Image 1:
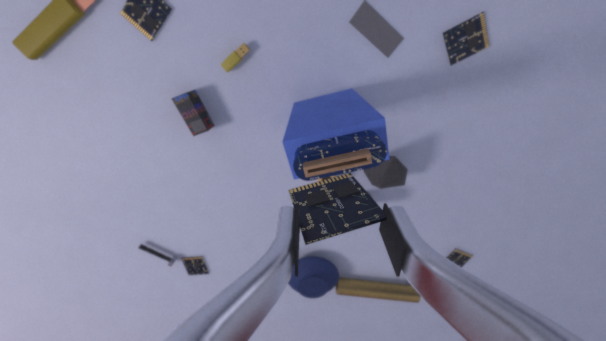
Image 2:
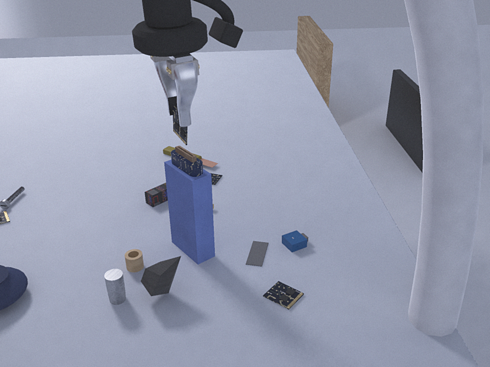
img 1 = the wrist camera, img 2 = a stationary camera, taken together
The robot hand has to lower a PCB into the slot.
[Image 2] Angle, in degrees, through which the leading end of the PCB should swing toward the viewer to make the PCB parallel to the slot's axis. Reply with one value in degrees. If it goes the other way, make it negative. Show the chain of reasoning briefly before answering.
If it were straight, the PCB would be seen about 65° from end-on
It's seen about 52° from end-on
Its back end leans 65 - 52 = 13° toward the viewer, so its leading end points away from the viewer
Answer: 13
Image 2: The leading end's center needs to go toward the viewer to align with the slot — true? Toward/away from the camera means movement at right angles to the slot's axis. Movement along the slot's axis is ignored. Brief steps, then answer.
Image 2: leading end at (180, 138), slot at (185, 151)
Image 1: leading end at (319, 182), slot at (337, 165)
Let g be the gap along the axis, d the offset away from image 2's camera, and s the offset to the right in image 2
s ≈ -5.5 mm
In image 2 it looks 16.8 mm out along the axis: 0.9 g + 0.44 d = 16.8
In image 1 it looks -10.6 mm across the axis (right is positive): -0.84 d + 0.54 s = -10.6
Solving: g = 14.2 mm, d = 9.1 mm
Answer: yes
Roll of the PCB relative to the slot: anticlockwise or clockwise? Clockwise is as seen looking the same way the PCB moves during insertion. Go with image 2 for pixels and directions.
clockwise
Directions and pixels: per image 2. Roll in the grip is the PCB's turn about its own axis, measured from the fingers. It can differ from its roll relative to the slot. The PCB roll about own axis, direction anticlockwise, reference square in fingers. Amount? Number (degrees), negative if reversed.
10
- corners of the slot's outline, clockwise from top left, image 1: (307, 170), (367, 157), (367, 160), (308, 173)
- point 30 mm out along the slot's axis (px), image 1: (344, 194)
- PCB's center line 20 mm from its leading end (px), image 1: (332, 204)
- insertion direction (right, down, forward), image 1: [0.01, -0.44, 0.90]
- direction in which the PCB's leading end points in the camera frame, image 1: [-0.23, -0.43, 0.87]
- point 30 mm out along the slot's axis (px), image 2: (183, 129)
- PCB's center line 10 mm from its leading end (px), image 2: (180, 131)
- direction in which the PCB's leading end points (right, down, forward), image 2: [-0.09, 0.74, 0.67]
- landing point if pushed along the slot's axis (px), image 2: (180, 148)
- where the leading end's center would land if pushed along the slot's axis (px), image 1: (318, 169)
